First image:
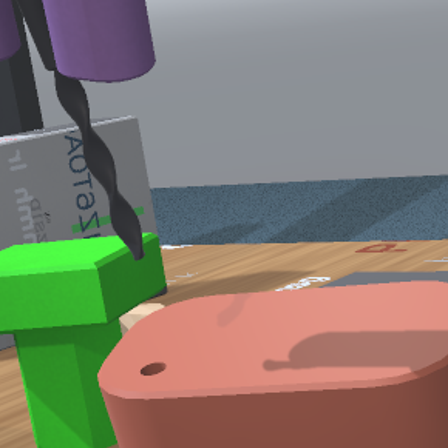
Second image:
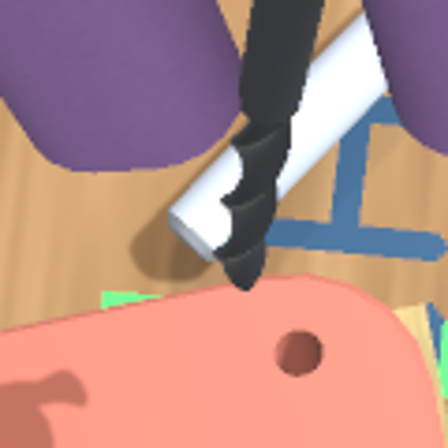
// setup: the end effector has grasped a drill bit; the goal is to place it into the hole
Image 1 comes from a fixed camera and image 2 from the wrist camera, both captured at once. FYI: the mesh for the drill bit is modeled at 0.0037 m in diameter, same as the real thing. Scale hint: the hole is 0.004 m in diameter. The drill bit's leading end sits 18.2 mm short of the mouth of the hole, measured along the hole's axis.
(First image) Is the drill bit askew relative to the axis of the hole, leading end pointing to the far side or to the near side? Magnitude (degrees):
8 deg to the near side
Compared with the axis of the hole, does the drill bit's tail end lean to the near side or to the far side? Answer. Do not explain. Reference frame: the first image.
Far side
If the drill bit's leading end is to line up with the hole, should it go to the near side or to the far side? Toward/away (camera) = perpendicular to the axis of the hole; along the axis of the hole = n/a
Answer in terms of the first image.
Far side
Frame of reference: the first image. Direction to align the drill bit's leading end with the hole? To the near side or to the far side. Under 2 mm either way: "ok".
ok
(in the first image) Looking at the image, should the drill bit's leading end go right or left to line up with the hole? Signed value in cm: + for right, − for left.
-0.27
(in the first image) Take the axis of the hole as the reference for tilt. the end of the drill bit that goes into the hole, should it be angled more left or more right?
left
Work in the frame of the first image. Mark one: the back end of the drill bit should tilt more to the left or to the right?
right
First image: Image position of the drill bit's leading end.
[139, 256]
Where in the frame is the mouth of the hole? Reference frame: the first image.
[153, 368]
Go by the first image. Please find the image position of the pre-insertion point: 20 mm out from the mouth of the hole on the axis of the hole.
[115, 245]
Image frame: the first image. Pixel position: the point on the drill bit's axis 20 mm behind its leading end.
[83, 122]
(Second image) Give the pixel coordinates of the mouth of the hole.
[298, 353]
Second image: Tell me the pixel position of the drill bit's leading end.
[236, 269]
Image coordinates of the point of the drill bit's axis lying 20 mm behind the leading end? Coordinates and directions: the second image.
[258, 154]
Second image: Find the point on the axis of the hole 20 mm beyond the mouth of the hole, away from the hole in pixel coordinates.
[278, 252]
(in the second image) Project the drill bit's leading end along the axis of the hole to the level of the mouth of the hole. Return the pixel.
[259, 358]
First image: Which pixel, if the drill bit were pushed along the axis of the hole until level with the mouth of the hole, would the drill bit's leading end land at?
[172, 368]
